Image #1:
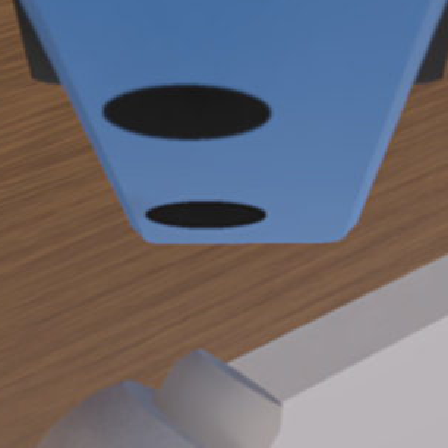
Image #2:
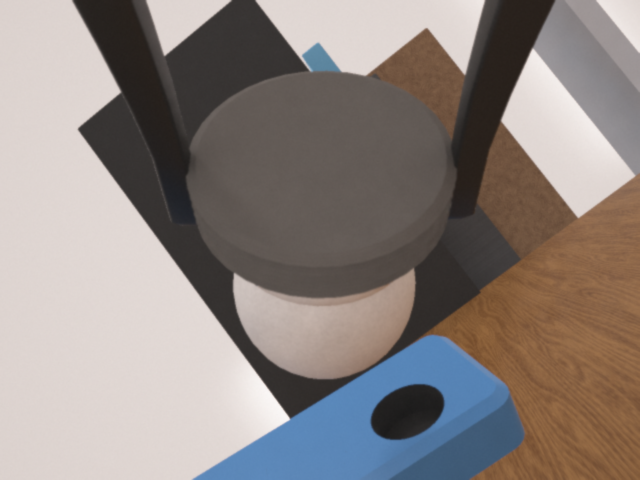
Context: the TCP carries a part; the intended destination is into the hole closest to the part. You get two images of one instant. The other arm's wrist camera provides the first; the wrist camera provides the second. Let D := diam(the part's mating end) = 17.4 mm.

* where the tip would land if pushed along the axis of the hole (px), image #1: (238, 199)
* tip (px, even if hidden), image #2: (325, 342)
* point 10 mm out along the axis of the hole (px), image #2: (392, 380)
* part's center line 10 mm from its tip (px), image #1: (201, 439)
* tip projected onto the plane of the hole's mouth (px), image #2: (365, 420)
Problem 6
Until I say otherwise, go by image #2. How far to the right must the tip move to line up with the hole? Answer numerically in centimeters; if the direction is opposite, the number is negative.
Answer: 1.0
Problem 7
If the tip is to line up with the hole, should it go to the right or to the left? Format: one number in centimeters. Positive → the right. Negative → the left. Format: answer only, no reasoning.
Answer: 1.0
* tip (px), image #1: (239, 376)
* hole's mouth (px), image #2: (406, 410)
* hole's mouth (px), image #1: (206, 215)
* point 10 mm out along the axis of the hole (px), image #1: (205, 278)
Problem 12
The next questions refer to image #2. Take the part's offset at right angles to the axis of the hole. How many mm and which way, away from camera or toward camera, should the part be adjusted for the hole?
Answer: 4 mm toward the camera.
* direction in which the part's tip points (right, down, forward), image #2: [0.02, 0.61, 0.79]
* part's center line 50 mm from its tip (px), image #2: (322, 205)
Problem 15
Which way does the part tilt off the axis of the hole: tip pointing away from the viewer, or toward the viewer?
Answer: away
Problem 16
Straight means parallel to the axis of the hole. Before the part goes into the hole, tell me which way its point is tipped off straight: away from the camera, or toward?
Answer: Away
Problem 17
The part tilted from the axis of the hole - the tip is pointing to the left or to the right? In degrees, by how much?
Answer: left, 13°
